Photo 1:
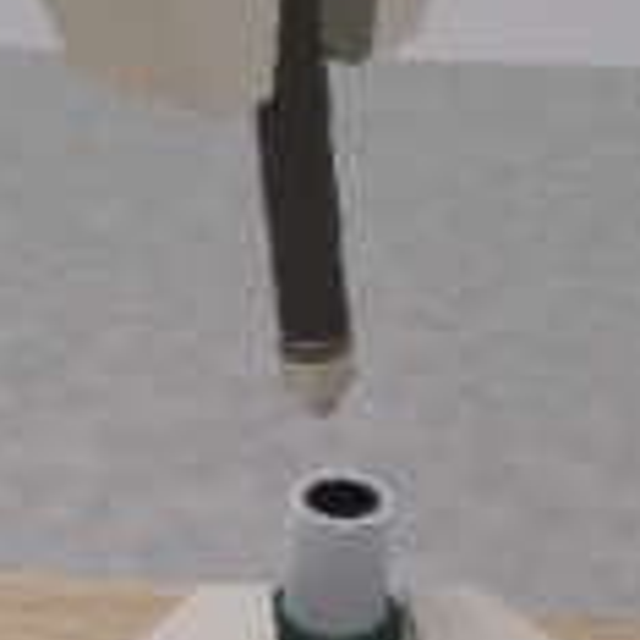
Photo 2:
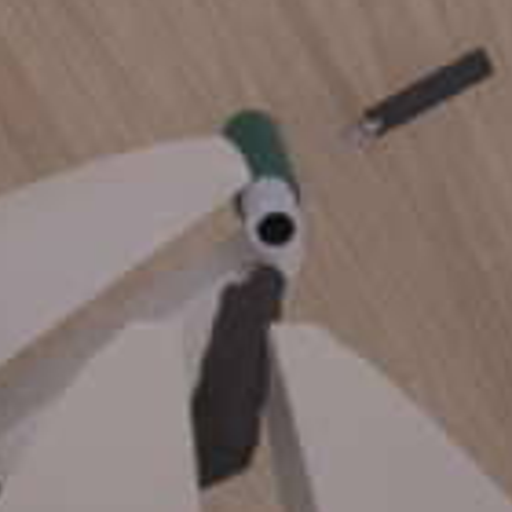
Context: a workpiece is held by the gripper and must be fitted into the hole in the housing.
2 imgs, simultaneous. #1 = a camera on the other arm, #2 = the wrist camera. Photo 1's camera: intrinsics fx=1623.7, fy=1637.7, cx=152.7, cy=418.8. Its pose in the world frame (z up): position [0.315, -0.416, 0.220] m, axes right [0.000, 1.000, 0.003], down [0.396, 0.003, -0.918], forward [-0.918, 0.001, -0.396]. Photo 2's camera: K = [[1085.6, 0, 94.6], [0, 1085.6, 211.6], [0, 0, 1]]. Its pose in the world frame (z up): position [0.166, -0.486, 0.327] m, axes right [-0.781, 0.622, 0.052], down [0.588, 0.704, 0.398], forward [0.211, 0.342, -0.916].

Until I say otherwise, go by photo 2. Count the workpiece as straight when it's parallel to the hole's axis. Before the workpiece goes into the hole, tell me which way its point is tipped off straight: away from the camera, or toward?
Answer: Away

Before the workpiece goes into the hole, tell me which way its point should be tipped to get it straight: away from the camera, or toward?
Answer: Toward

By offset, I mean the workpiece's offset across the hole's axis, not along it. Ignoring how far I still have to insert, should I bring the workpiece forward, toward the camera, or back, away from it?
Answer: I should bring it back.

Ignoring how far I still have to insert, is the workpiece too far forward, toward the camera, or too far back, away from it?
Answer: It's too far forward.

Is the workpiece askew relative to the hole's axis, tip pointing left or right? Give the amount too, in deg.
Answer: 12 deg right
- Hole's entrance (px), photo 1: [341, 498]
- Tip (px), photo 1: [321, 407]
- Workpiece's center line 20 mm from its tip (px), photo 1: [300, 204]
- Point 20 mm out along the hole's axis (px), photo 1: [354, 292]
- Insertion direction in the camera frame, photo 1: [0.00, 0.88, 0.48]
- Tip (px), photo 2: [260, 257]
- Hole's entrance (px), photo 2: [275, 229]
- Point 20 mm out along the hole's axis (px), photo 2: [291, 287]
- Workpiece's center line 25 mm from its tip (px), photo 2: [242, 336]
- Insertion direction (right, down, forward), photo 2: [0.02, -0.45, 0.89]
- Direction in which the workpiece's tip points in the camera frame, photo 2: [0.24, -0.42, 0.87]
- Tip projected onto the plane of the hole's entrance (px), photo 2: [253, 228]
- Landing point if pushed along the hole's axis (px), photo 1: [315, 516]

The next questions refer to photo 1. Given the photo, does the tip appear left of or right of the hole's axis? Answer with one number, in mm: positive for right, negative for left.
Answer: -2.2

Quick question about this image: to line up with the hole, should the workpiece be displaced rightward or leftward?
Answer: It should be displaced rightward.

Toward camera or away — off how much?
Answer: 3.3 mm toward the camera.

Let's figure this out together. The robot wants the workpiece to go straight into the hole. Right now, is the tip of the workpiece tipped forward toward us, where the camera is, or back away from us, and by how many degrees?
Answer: Back away from us, 11 degrees.

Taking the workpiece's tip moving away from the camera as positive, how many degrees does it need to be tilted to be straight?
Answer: -11°
